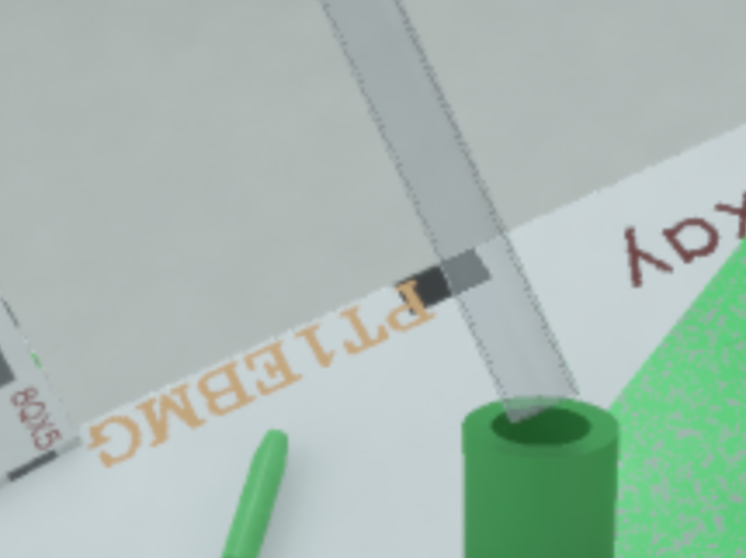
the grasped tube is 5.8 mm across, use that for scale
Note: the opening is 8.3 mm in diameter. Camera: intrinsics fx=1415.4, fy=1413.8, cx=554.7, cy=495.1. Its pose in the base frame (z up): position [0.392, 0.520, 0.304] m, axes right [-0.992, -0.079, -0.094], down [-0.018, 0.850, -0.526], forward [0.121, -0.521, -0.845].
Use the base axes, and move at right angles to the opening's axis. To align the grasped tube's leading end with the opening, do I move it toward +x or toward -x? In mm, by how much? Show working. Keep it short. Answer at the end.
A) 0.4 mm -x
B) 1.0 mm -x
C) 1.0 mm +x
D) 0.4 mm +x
Move to the right ≈ -0.4 mm, along [-0.99, -0.07, -0.11]
Move further from the camera ≈ 4.9 mm, along [0.12, -0.84, -0.53]
x: -0.4 × -0.99 + 4.9 × 0.12 = 1.0 mm
So: C
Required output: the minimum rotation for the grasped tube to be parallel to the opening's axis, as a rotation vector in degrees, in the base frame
[-19, -24, -16]
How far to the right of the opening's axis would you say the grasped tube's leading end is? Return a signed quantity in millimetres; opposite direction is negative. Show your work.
Leading end at (546, 408), opening at (541, 425)
Gap along the axis ≈ 3.6 mm
Pushed straight in, it lands at (545, 450)
Its miss has a component of 4.7 px to the right
Scale that way ≈ 12.48 px/mm
Offset = 4.7 / 12.48 = 0.4 mm
So: 0.4
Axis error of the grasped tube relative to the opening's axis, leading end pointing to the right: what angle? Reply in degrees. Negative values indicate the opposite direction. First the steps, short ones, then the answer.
Leading end at (546, 408)
30 mm back along its center line: (383, 52)
If it were straight, that would be at (553, 1)
The difference has a component of 178.5 px to the left
At about 13.82 px/mm, that's 178.5 / 13.82 = 12.9 mm
Its back end leans asin(12.9 / 30) = 25° that way, so its leading end points to the right
So: 25
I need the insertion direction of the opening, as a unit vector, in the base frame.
[0.06, 0.54, -0.84]
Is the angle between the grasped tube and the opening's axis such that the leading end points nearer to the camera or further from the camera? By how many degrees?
24 deg nearer
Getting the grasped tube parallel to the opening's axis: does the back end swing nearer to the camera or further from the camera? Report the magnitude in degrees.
24 deg nearer
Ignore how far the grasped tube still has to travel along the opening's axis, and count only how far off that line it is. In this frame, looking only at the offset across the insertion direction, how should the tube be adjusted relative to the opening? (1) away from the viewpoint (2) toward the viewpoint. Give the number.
1
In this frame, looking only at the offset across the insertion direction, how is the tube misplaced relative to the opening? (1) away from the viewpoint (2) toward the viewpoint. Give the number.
2
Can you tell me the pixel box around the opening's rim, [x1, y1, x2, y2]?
[490, 406, 591, 445]
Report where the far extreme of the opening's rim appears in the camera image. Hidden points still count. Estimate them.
(541, 406)
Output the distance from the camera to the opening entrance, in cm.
11.6 cm
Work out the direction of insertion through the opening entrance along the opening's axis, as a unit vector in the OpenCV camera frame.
[-0.02, 0.90, 0.44]
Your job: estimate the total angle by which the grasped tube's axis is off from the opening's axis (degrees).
34
